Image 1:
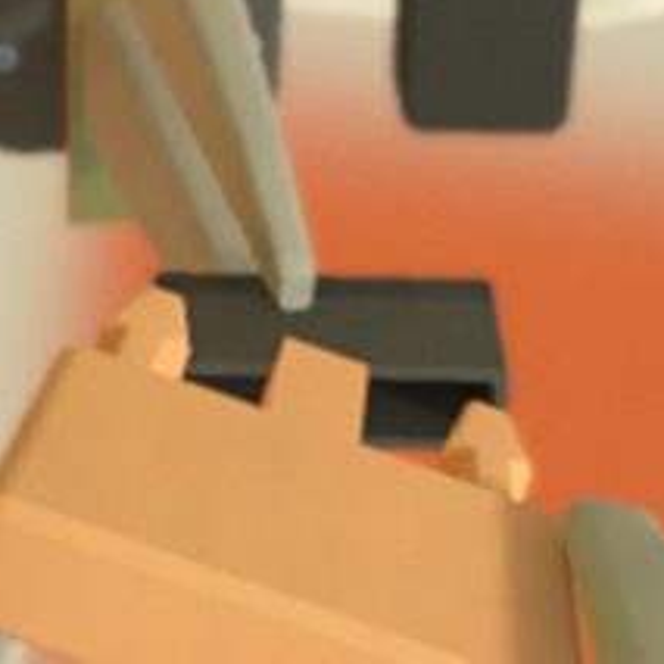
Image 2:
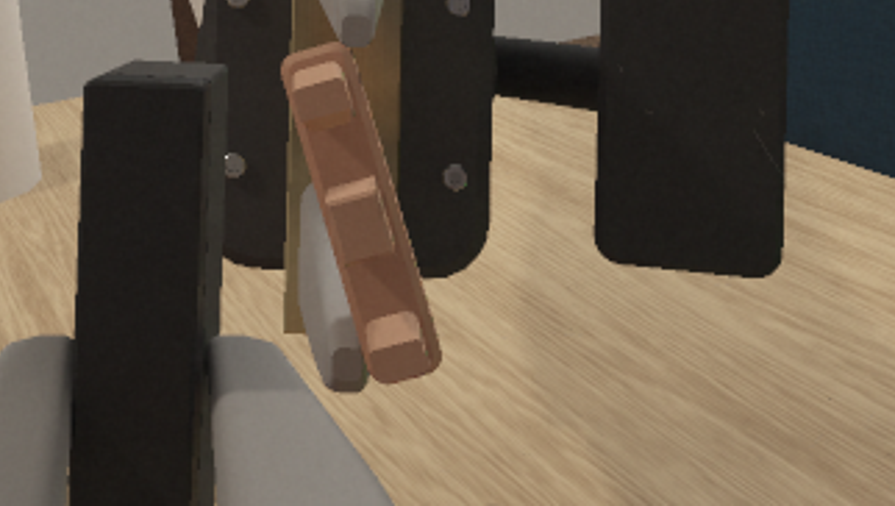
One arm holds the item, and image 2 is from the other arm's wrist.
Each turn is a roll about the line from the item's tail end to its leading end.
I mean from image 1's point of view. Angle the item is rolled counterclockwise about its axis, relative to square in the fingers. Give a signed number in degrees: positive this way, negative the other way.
-18
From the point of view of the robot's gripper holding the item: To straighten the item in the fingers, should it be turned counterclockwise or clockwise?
counterclockwise
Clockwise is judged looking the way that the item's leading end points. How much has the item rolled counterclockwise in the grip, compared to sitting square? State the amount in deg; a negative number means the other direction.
-18
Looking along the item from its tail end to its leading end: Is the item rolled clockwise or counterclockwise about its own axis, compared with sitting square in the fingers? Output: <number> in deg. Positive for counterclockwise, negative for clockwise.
-18
